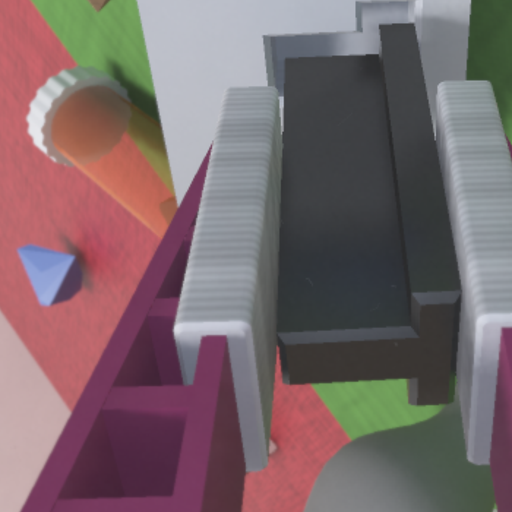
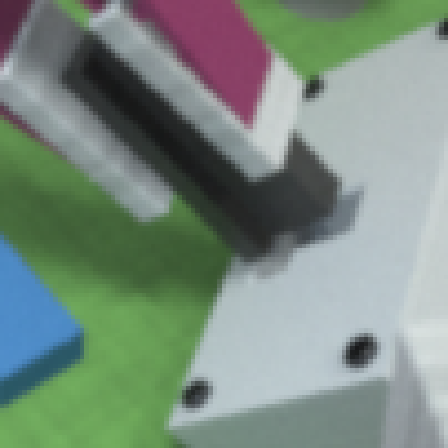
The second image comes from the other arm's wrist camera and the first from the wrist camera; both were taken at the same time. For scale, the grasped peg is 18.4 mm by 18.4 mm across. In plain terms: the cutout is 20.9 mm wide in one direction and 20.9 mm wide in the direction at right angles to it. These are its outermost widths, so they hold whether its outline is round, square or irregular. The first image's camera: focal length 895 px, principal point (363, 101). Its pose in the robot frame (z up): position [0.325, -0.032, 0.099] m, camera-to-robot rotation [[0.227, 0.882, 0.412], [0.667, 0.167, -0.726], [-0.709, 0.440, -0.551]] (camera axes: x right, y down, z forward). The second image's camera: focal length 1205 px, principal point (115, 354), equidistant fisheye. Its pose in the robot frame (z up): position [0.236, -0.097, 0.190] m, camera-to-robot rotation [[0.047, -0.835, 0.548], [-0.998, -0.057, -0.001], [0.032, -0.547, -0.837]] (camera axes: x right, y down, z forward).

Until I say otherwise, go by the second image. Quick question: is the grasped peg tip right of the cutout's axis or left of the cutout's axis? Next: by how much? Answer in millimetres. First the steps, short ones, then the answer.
Leading end at (300, 216), cutout at (310, 222)
Gap along the axis ≈ 1.9 mm
Pushed straight in, it lands at (306, 223)
Its miss has a component of 3.3 px left
Scale that way ≈ 5.53 px/mm
Offset = 3.3 / 5.53 = 0.6 mm
Answer: 0.6 mm left
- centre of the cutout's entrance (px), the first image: (343, 68)
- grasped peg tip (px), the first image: (350, 75)
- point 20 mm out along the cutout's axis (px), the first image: (349, 157)
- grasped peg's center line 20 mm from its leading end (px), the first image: (356, 167)
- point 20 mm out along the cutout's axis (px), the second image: (239, 148)
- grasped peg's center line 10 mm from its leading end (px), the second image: (265, 180)
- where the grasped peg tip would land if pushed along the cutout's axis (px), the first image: (349, 67)
